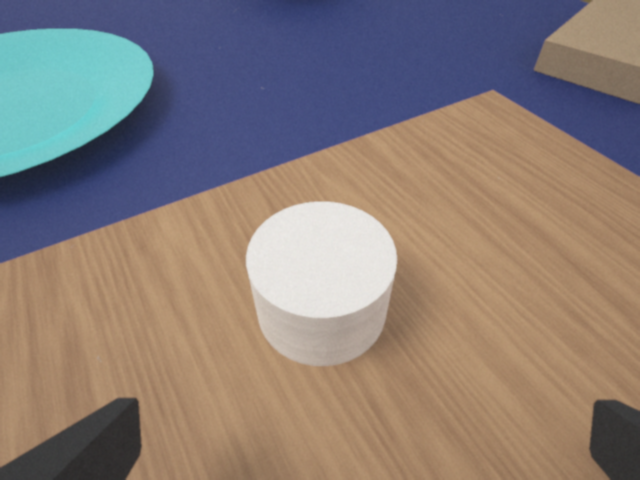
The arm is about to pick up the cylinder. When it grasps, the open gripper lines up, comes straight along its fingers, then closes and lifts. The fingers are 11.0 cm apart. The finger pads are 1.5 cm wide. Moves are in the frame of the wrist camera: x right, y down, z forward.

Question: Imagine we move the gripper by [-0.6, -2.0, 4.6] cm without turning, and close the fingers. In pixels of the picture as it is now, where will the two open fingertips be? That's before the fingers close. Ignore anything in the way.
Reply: [178, 311] and [490, 312]

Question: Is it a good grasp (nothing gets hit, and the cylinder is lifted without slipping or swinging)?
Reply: Yes
